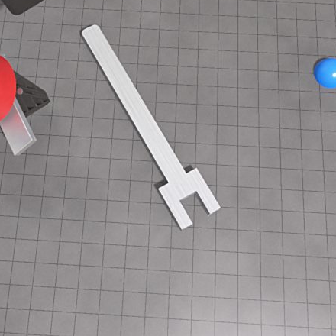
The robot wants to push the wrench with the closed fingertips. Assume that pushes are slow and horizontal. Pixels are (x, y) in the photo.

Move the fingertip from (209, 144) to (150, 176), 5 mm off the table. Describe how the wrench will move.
It slides, and turns clockwise by about 15° (seen from above).
